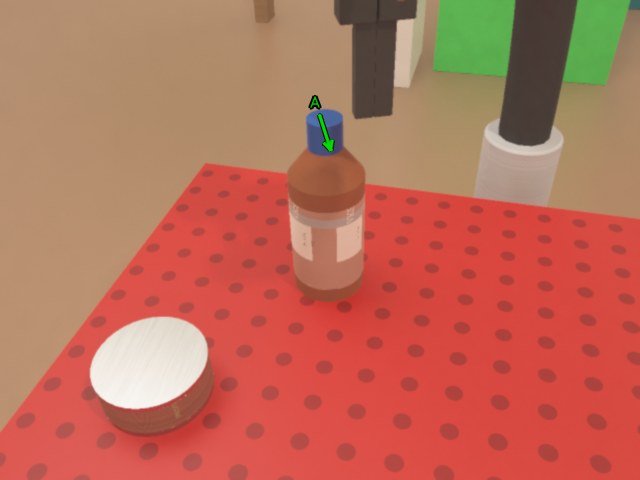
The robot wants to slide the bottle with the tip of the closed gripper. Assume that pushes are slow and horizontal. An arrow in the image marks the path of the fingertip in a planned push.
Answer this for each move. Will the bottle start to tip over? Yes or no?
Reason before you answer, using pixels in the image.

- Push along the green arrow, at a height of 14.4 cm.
Center of mass: (327, 219)
Path: (319, 115) to (330, 149)
The push is 14.4 cm up, and the edge of the base is 3.1 cm past the center of mass.
Tipping takes table friction over about 0.2, and most tables have more.
Answer: Yes
